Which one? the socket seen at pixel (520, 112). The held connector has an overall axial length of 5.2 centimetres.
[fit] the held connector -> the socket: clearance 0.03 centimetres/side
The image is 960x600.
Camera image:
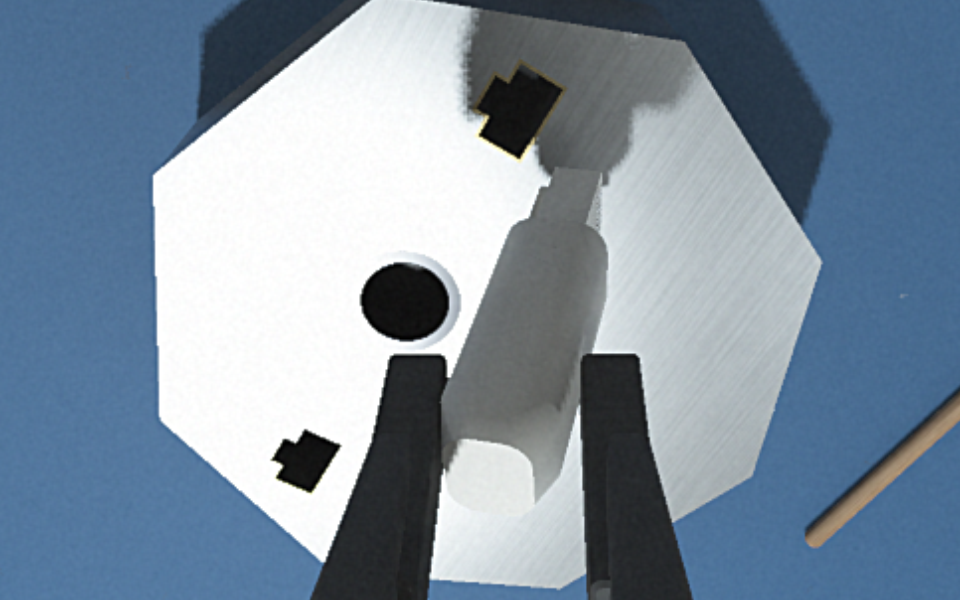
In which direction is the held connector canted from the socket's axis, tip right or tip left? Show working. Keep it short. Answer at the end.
Tip at (578, 203)
50 mm back along its center line: (493, 464)
If it were straight, that would be at (627, 382)
The difference has a component of 152.8 px left
At about 9.57 px/mm, that's 152.8 / 9.57 = 16.0 mm
Its back end leans asin(16.0 / 50) = 19° that way, so its tip points right
Final answer: right

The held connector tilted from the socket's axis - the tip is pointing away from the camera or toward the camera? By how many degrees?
10° toward

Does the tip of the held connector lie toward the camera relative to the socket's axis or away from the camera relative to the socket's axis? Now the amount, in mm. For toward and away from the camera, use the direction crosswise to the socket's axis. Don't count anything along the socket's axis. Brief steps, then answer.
Tip at (578, 203), socket at (520, 112)
Gap along the axis ≈ 9.4 mm
Pushed straight in, it lands at (572, 180)
Its miss has a component of 78.4 px away from the camera
Scale that way ≈ 6.55 px/mm
Offset = 78.4 / 6.55 = 12.0 mm
Final answer: 12.0 mm away

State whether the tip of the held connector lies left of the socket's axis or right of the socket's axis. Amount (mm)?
5.3 mm right

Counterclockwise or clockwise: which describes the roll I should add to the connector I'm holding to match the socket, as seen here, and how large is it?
Clockwise, 32°.

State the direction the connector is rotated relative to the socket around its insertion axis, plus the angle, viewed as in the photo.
counterclockwise, 32°
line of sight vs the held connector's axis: 36°
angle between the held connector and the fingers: 14°
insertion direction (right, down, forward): [-0.07, -0.50, 0.86]
